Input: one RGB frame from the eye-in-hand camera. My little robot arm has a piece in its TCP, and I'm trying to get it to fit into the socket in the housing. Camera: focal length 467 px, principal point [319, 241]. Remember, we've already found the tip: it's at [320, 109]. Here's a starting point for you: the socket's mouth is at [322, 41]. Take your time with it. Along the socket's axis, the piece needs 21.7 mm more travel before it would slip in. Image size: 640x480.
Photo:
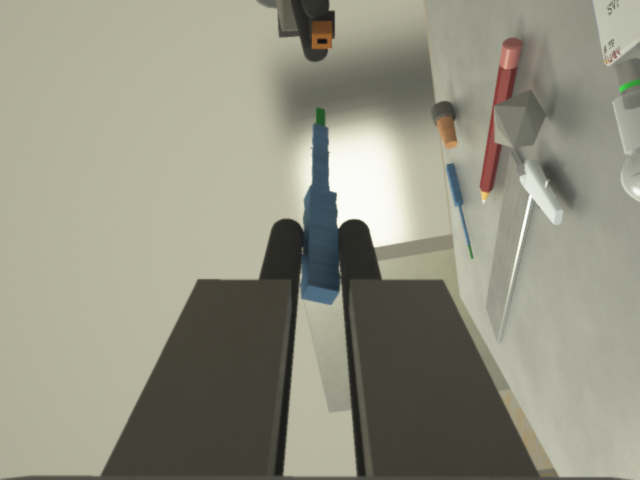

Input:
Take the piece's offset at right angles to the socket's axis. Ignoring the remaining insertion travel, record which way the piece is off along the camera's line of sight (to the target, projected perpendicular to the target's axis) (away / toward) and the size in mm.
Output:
Away, 22 mm
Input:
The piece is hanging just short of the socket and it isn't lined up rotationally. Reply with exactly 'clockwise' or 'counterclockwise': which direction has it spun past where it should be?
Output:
clockwise
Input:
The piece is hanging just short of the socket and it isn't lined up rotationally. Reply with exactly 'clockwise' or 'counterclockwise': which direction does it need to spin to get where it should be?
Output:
counterclockwise
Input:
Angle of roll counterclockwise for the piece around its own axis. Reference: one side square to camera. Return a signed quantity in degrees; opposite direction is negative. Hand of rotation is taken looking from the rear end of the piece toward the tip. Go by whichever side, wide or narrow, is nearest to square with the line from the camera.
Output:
-20
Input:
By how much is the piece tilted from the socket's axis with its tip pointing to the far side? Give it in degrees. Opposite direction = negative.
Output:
-2
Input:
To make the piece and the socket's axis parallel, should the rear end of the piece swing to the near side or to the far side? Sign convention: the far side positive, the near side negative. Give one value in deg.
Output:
-2
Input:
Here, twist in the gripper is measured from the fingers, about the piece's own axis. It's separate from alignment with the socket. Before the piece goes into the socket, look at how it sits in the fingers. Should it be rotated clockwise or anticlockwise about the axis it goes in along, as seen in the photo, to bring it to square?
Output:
It should be rotated anticlockwise.
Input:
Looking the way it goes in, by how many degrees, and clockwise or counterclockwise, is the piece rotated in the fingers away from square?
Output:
It's rotated 20° clockwise away from square.
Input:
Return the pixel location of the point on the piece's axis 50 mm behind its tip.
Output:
[320, 182]
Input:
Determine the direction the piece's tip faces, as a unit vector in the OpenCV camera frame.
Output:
[0.00, -0.73, 0.68]
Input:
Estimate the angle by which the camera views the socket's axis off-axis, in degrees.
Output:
22°
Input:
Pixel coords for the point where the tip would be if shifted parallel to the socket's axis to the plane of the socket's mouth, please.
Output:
[320, 86]
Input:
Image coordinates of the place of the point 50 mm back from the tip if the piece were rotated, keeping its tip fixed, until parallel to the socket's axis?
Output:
[320, 178]
